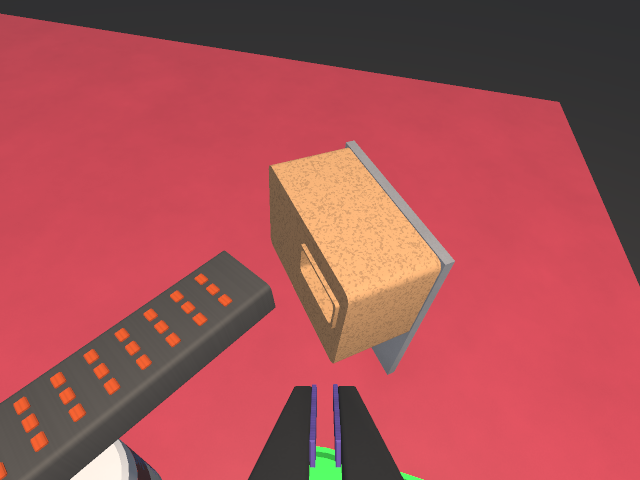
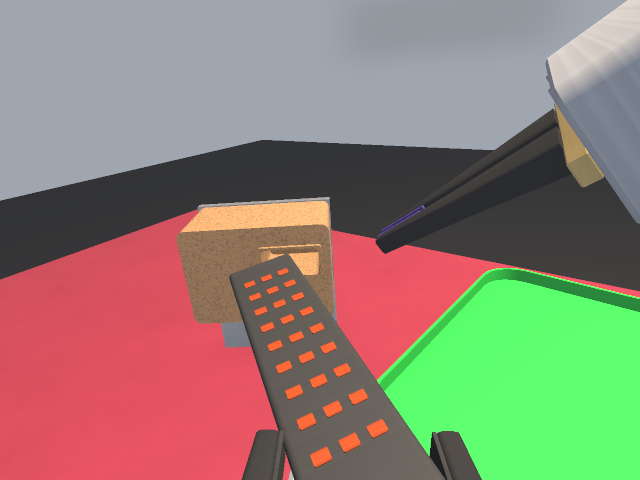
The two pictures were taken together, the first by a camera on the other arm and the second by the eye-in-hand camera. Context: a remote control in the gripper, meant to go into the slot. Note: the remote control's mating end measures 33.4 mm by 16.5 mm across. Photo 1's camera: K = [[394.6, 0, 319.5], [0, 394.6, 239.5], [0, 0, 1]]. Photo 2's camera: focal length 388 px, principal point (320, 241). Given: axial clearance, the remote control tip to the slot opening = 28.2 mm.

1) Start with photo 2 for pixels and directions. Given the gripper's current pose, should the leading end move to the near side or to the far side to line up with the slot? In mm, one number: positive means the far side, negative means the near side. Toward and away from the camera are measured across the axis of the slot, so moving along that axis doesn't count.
2.5
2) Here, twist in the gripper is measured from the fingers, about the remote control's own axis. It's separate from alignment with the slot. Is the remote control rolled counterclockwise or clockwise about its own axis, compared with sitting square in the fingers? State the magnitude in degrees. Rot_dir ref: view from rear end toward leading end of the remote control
counterclockwise, 12°
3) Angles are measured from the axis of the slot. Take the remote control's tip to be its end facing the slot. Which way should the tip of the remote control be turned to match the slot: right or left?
Right
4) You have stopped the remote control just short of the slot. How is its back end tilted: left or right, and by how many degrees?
Right, 21°
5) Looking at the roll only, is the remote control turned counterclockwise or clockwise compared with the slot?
counterclockwise
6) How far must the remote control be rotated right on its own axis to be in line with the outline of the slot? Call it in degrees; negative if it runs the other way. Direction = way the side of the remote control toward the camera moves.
9
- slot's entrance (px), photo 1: (315, 286)
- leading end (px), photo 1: (248, 278)
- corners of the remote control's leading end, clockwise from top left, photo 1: (222, 248), (270, 286), (276, 309), (230, 272)
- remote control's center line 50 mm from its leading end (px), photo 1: (148, 354)
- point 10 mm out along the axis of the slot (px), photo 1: (295, 293)
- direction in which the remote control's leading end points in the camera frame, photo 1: [0.69, -0.54, 0.49]
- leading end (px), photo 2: (263, 276)
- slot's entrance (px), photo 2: (290, 262)
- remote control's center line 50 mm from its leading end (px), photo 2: (290, 331)
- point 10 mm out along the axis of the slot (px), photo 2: (288, 270)
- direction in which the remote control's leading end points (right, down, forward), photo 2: [-0.35, -0.38, 0.86]
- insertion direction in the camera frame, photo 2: [0.02, -0.39, 0.92]
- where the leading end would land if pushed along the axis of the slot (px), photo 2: (270, 254)
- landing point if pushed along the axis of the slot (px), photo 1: (306, 260)
